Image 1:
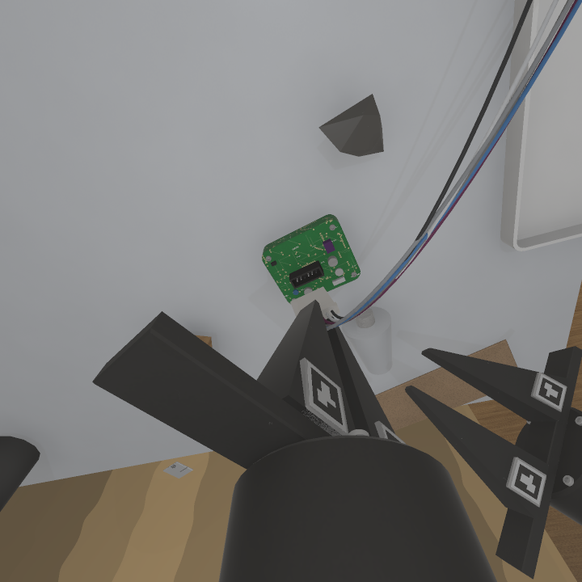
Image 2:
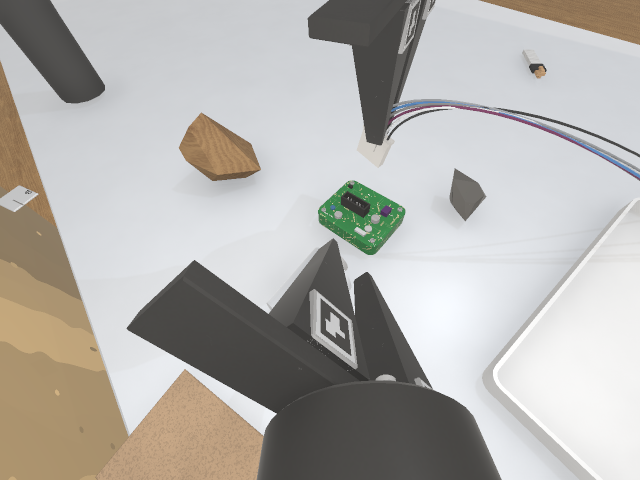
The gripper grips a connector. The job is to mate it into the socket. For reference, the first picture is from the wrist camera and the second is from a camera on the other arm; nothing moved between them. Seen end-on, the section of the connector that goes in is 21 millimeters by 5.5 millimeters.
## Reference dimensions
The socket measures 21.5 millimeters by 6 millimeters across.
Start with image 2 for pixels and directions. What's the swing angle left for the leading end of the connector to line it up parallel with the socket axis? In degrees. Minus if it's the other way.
-10
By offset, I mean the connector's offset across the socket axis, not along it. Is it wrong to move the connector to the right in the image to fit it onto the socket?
Yes
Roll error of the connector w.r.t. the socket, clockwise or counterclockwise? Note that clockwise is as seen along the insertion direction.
Clockwise
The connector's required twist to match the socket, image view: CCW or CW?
CCW
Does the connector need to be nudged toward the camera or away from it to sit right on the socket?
Toward it
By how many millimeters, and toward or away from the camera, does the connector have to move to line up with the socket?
5.6 mm toward the camera.
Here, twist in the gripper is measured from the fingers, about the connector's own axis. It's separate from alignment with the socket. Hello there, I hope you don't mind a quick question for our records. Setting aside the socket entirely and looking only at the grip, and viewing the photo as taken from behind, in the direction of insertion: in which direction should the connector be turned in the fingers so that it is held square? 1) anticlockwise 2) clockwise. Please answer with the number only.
1
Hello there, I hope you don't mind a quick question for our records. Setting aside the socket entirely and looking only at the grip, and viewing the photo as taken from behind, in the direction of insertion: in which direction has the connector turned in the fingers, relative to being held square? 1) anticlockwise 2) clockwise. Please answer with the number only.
2
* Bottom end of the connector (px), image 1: (308, 297)
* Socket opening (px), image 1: (306, 277)
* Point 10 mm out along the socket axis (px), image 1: (307, 284)
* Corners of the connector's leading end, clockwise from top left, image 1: (289, 301), (323, 286), (326, 293), (293, 308)
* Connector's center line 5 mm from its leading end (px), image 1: (310, 301)
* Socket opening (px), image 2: (355, 200)
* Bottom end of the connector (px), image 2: (369, 157)
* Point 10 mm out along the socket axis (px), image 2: (356, 191)
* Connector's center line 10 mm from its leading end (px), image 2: (373, 147)
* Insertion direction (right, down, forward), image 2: [0.04, 0.56, 0.83]
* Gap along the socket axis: 40.4 mm
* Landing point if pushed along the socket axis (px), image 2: (364, 196)
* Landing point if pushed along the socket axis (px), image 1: (305, 267)
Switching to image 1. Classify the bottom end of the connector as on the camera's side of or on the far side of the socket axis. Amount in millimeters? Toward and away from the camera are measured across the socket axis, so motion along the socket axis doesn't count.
Camera's side, 8.8 mm
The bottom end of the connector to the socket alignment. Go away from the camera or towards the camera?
Away
